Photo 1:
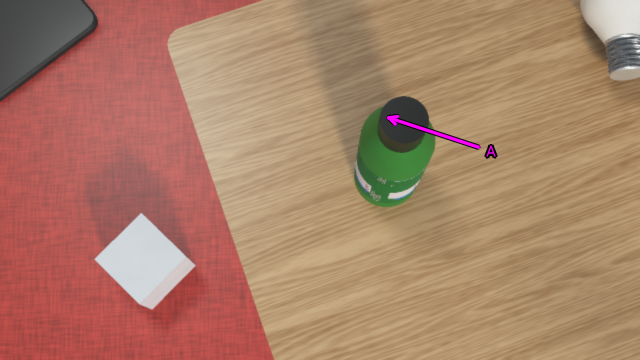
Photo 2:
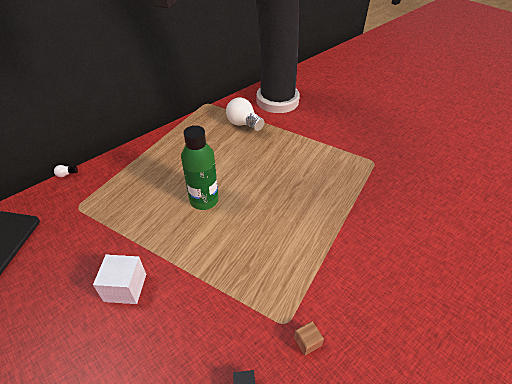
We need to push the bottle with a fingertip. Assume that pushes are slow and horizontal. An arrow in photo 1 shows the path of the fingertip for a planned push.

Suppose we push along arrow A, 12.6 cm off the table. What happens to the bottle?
It starts to tip over.
